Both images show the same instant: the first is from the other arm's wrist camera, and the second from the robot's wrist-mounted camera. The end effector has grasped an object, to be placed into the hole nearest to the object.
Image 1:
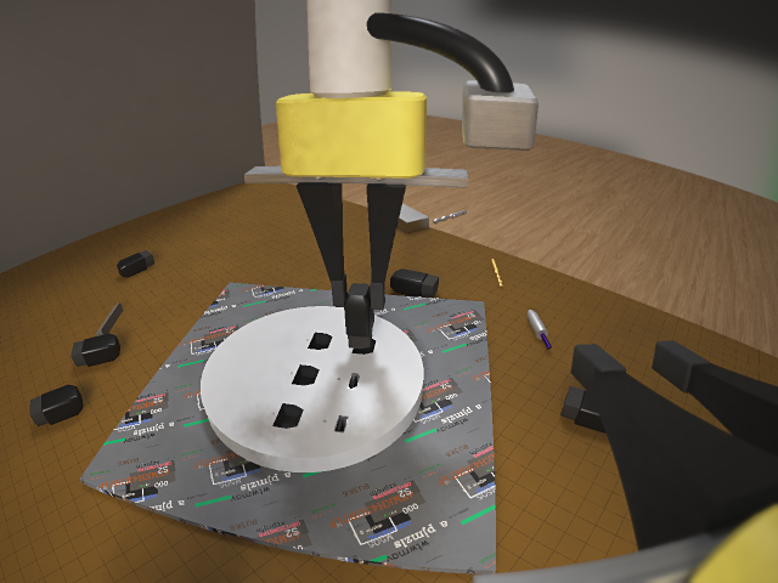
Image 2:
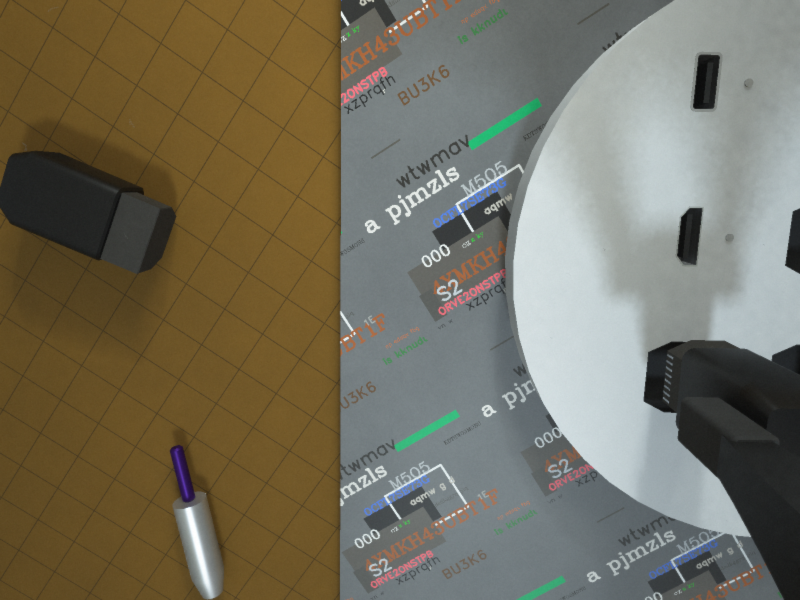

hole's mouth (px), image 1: [364, 345]
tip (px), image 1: [361, 340]
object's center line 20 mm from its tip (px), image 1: [359, 317]
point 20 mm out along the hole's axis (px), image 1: [363, 323]
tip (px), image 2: [692, 376]
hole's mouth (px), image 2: [673, 377]
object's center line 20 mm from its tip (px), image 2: [733, 403]
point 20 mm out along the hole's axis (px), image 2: [709, 404]
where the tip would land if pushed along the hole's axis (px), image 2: [681, 368]
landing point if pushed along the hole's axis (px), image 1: [361, 347]

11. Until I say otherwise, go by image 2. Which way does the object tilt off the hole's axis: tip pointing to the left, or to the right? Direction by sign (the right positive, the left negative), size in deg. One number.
0

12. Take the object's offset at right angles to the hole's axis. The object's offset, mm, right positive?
1.8 mm

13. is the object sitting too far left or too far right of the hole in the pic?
too far right

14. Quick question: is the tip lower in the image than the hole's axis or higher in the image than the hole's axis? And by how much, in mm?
2.5 mm higher

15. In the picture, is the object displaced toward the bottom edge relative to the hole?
No
